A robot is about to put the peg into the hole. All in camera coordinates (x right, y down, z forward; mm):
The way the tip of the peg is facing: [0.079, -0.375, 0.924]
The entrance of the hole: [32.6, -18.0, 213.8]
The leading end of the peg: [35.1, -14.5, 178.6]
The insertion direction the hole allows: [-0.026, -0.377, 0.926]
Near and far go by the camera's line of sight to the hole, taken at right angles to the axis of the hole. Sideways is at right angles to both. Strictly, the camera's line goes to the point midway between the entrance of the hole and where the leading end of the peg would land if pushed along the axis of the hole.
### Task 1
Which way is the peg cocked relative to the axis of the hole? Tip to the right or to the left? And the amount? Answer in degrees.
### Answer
5° right
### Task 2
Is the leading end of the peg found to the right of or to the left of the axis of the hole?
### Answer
right
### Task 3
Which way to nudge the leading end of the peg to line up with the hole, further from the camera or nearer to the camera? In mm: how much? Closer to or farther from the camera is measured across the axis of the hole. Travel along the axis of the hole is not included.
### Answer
7 mm further
